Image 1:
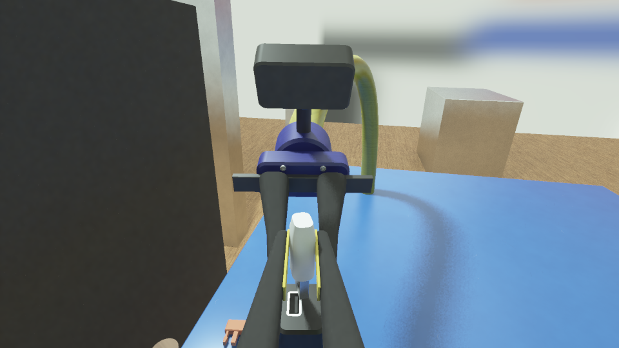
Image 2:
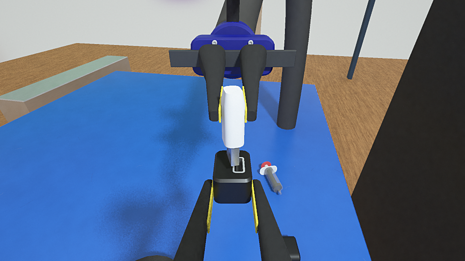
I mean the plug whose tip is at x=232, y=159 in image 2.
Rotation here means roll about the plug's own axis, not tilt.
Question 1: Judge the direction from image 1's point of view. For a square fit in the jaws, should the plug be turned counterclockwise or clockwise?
Clockwise
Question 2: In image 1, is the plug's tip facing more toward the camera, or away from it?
Away
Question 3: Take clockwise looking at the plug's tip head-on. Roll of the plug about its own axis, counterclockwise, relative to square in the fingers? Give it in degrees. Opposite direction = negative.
-12
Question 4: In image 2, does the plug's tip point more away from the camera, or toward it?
Away
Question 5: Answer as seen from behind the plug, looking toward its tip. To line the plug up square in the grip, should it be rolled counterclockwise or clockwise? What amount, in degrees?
Clockwise, 12°
